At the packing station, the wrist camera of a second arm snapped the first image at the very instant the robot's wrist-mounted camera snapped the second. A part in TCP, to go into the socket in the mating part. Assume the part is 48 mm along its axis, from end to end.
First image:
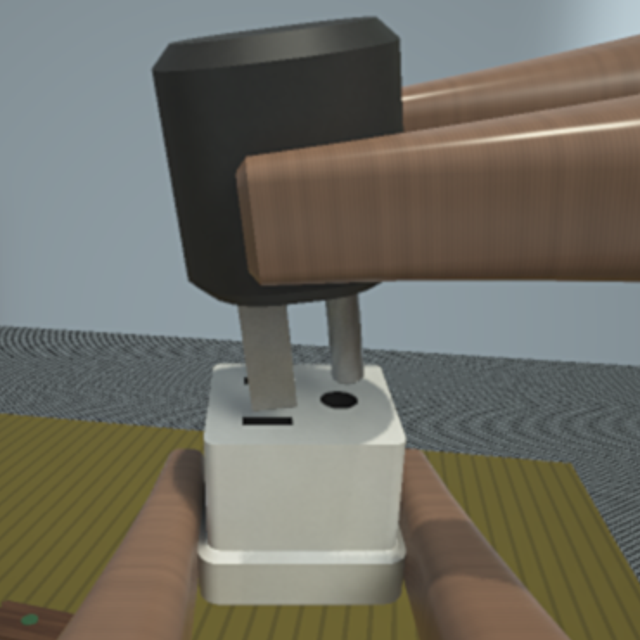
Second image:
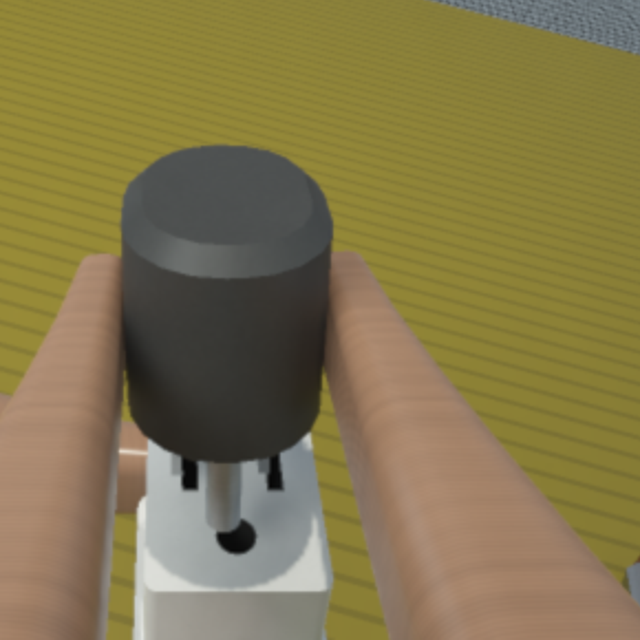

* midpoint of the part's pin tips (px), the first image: (308, 382)
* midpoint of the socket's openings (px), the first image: (300, 399)
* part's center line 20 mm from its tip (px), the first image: (295, 254)
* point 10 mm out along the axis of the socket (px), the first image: (302, 339)
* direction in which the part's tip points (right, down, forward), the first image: [0.12, 0.90, 0.41]
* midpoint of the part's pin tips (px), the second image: (220, 487)
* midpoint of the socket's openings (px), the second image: (233, 499)
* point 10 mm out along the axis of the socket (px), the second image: (237, 453)
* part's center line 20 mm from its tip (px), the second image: (222, 375)
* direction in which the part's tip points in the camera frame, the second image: [0.00, 0.91, 0.40]
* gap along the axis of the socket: 4 mm
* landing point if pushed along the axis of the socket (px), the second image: (219, 505)
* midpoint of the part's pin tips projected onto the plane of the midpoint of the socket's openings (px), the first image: (307, 406)
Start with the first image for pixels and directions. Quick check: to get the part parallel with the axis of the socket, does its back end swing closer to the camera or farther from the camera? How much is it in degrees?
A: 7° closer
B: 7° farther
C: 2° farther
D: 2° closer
C
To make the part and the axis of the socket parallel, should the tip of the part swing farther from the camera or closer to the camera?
closer
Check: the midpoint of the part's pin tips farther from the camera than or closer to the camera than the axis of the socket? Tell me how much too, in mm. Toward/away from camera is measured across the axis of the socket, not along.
2 mm closer
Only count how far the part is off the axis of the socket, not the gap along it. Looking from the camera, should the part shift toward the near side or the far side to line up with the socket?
Far side
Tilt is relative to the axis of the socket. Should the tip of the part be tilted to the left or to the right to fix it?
The tip should be tilted to the left.
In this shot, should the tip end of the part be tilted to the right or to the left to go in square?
It should be tilted to the left.
